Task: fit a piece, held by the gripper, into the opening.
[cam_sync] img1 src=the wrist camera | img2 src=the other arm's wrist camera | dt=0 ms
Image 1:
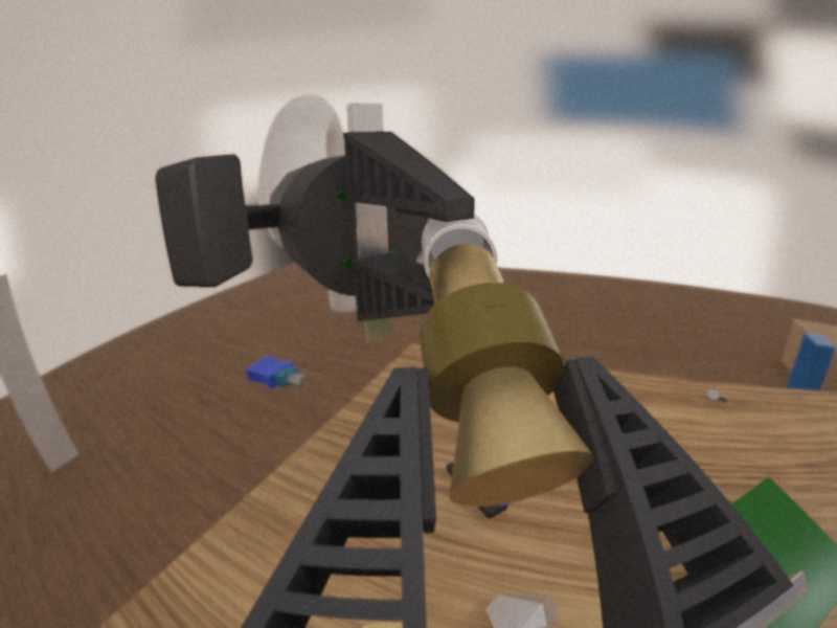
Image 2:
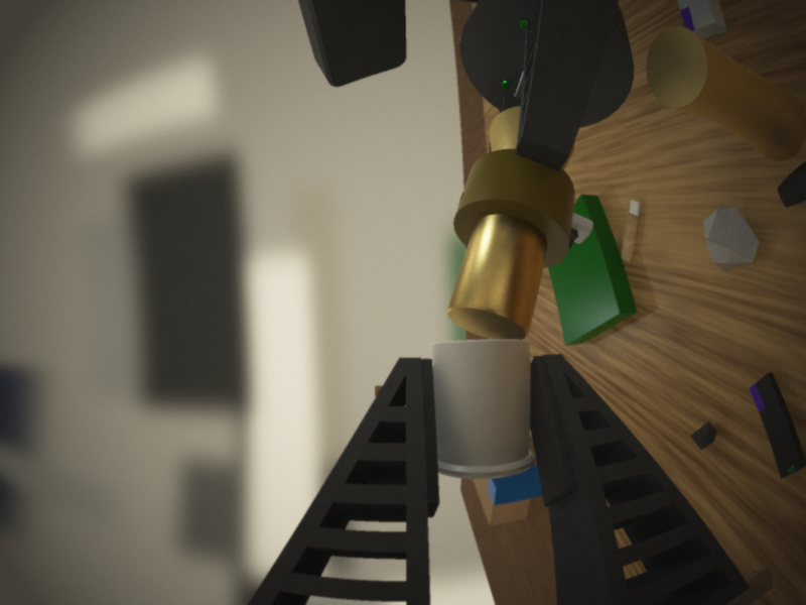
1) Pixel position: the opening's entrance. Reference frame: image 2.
(479, 343)

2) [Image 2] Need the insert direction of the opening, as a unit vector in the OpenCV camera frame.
[0.00, 0.99, -0.17]

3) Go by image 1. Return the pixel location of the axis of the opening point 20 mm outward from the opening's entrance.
(466, 281)

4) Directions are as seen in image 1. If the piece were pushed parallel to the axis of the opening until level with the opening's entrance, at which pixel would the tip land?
(461, 266)

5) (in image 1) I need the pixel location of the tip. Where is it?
(462, 270)

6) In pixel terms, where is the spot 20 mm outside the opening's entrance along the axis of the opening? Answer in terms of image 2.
(476, 263)

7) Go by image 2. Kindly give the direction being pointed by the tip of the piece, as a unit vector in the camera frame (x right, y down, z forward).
[-0.34, 0.90, -0.29]

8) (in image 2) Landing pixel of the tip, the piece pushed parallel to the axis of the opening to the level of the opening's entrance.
(487, 342)

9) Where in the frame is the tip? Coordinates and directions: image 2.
(486, 325)

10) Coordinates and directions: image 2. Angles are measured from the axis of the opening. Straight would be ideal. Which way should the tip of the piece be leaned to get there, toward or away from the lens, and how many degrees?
Away from the lens, 12°

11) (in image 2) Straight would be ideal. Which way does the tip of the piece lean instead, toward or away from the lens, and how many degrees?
Toward the lens, 12°

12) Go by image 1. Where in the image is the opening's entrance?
(461, 261)

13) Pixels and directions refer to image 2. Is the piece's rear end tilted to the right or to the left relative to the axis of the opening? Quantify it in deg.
Right, 18°

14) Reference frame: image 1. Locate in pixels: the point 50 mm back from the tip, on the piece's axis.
(503, 410)

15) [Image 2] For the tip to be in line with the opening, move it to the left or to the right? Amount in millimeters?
Left, 1.8 mm

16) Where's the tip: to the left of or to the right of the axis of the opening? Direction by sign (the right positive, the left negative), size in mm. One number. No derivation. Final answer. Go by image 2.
1.8

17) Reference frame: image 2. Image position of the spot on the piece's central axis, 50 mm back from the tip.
(524, 176)
